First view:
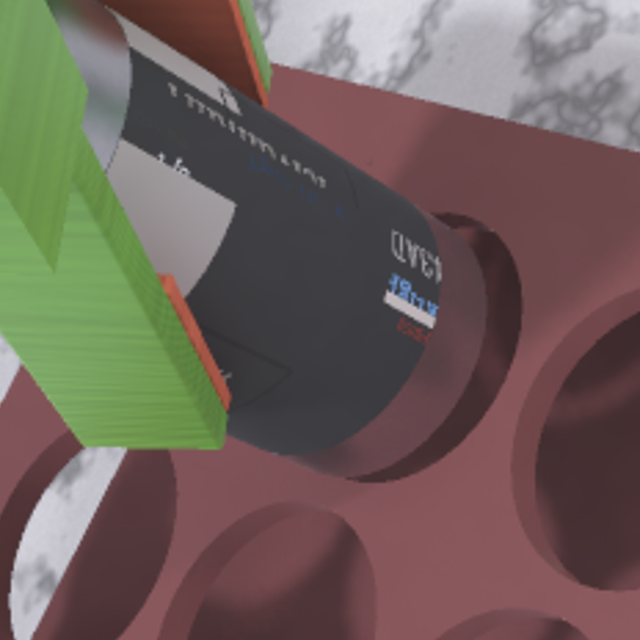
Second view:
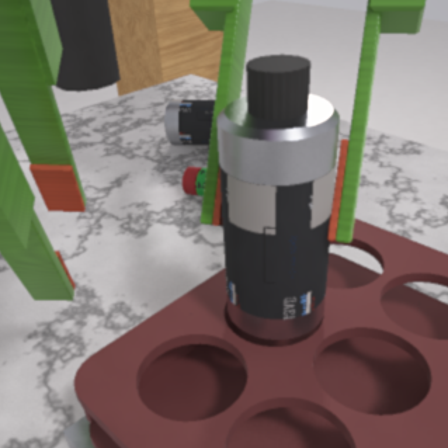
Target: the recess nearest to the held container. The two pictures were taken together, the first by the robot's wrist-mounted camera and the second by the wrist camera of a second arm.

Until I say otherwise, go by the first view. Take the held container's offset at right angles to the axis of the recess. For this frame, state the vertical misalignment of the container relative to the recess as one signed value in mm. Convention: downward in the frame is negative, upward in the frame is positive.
-1.6 mm

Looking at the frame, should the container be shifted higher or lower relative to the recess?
Higher
